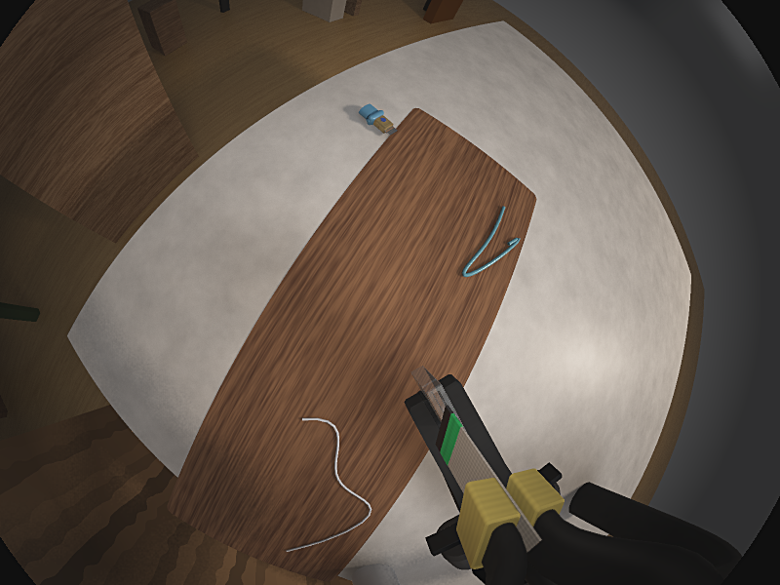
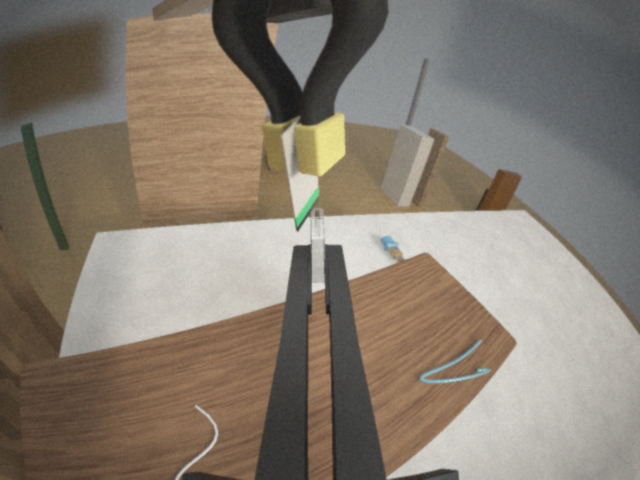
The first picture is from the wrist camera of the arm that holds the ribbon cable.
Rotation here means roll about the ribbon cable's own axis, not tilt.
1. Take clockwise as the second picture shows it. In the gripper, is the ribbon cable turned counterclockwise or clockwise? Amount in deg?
2 deg clockwise

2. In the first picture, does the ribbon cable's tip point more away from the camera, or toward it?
Away
